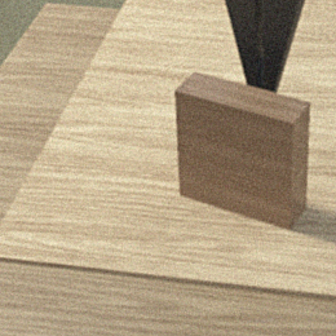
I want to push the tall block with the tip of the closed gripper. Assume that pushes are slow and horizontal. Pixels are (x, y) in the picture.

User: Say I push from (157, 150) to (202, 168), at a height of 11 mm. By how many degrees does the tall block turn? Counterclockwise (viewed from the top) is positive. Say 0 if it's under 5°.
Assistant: 0
